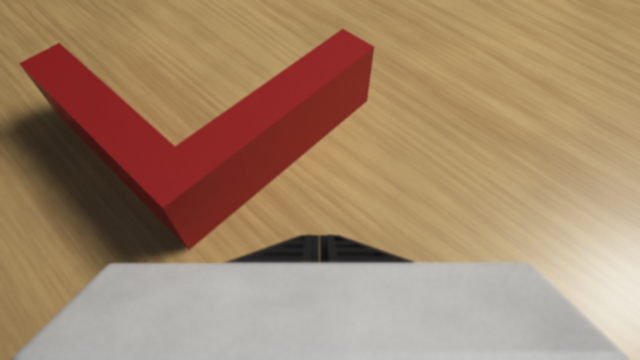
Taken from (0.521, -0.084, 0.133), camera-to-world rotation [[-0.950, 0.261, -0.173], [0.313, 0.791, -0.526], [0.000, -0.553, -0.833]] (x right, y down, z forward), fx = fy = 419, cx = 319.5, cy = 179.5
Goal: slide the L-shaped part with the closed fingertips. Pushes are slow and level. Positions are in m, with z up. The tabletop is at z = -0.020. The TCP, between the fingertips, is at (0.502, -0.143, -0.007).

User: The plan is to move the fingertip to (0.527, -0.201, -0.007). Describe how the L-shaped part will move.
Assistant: It slides along with almost no turn.

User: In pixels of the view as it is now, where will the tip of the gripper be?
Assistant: (219, 149)

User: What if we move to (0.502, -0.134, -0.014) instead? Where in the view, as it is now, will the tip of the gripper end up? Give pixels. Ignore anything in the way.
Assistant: (326, 282)

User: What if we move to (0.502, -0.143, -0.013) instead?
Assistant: (319, 260)

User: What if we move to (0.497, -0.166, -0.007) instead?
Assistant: (312, 198)

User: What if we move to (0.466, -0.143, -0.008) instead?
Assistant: (410, 227)

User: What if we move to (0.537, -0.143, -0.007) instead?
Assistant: (222, 283)

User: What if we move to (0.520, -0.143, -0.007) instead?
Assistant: (271, 268)
